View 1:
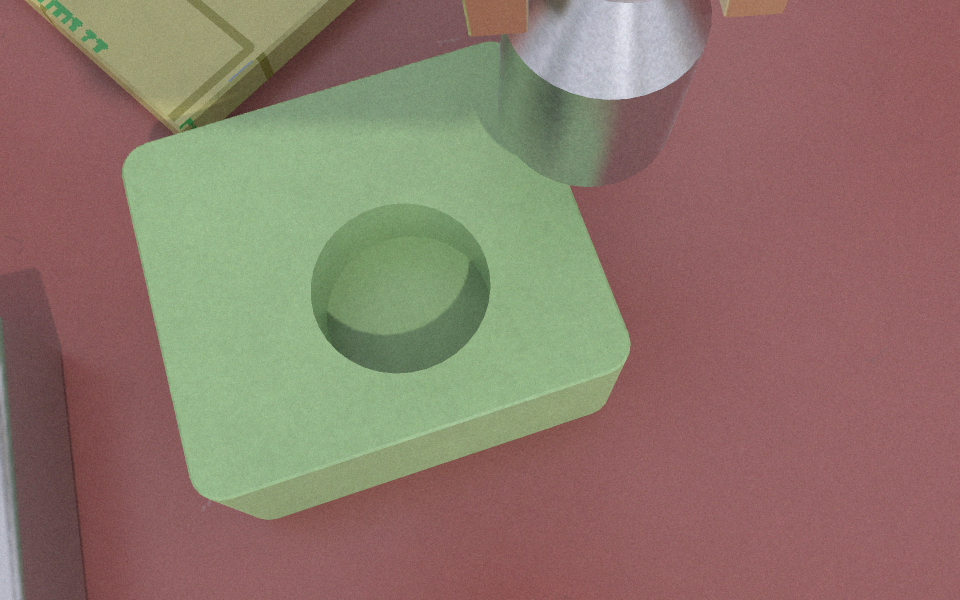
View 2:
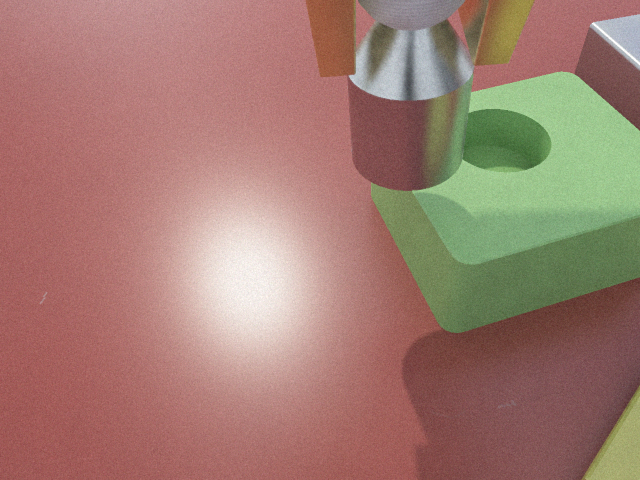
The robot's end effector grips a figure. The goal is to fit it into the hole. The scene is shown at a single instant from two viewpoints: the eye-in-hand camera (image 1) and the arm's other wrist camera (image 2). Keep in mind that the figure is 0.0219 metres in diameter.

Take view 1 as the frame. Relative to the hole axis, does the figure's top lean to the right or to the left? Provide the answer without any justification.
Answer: right

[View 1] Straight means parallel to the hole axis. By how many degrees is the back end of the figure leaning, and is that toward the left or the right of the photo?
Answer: 2°, toward the right.

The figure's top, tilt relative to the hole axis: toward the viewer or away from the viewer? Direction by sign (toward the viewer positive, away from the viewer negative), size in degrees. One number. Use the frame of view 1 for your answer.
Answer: 0

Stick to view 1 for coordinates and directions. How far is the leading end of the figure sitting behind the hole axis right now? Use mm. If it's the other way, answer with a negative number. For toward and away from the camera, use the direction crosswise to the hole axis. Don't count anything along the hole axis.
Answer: 18

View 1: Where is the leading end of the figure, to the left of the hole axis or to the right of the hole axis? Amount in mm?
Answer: 25 mm right

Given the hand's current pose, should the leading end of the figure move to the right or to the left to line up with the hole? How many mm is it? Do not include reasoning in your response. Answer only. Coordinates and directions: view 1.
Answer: 25 mm left

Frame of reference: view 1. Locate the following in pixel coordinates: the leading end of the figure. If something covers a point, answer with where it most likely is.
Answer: (584, 109)

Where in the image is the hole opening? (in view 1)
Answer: (400, 285)

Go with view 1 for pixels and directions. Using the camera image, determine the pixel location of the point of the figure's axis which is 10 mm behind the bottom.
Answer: (594, 64)

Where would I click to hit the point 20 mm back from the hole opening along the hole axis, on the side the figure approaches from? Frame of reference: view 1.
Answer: (380, 225)

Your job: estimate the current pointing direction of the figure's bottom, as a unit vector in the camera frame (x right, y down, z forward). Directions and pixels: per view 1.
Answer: [0.00, 0.32, 0.95]

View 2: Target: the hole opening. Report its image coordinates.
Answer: (499, 138)

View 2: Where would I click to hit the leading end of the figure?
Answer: (406, 154)

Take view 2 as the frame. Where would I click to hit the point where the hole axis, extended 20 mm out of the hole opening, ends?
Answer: (516, 63)

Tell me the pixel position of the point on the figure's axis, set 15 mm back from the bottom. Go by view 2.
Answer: (408, 90)

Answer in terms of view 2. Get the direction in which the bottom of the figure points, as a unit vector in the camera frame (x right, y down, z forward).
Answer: [0.08, 0.66, 0.75]

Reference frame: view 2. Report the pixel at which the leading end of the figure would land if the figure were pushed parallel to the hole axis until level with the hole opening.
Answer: (403, 197)

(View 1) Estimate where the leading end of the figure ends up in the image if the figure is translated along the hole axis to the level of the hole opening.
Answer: (577, 154)
